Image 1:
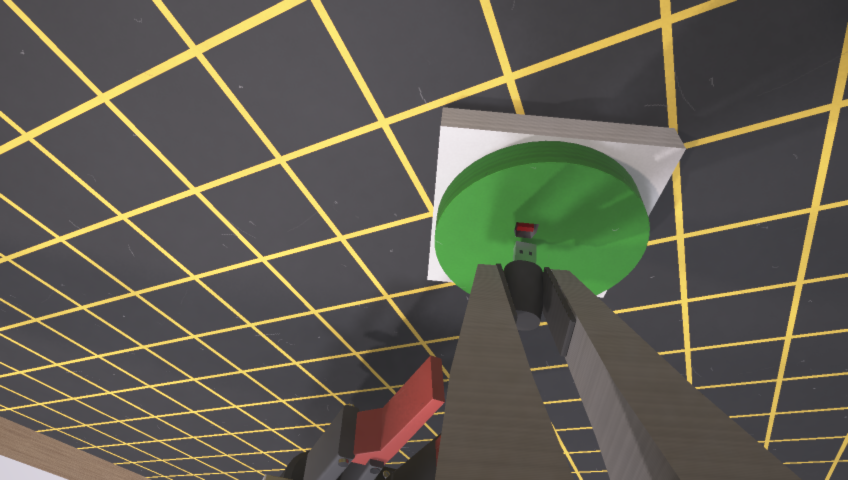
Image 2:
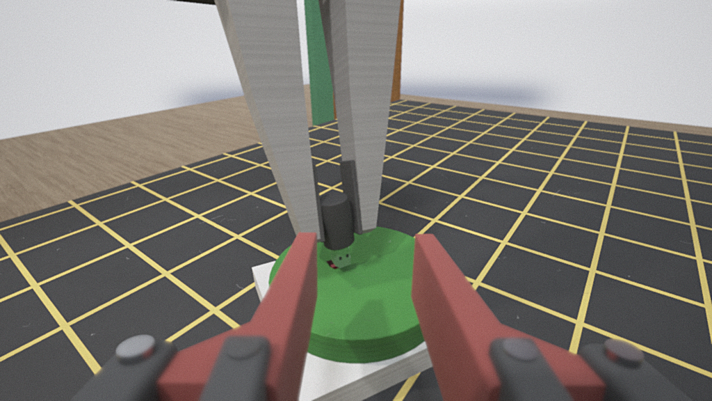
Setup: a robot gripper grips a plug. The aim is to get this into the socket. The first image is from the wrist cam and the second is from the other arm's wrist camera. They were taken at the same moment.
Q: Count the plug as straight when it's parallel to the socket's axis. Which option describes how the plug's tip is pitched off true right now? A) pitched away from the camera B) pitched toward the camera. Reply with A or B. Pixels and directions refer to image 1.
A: A

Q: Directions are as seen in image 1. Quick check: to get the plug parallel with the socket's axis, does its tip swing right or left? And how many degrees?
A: 5 deg left

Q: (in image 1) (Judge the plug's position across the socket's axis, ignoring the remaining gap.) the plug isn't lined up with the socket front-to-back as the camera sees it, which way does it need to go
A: forward, toward the camera

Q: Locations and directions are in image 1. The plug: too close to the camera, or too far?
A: Too far
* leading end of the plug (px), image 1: x=524, y=248
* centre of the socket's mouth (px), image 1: x=525, y=230
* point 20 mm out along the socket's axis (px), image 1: x=529, y=268
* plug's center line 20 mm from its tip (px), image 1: x=522, y=287
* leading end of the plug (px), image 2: x=342, y=262
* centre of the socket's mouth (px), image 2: x=337, y=263
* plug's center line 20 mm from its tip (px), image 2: x=337, y=227
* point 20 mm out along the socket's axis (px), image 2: x=335, y=228
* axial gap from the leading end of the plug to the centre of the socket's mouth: 4.2 mm
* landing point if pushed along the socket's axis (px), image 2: x=342, y=269
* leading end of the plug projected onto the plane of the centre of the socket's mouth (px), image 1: x=523, y=240

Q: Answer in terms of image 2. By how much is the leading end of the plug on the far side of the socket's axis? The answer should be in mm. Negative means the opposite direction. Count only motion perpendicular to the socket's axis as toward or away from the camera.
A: -5.3

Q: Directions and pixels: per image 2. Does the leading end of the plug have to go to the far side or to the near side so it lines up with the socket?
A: far side
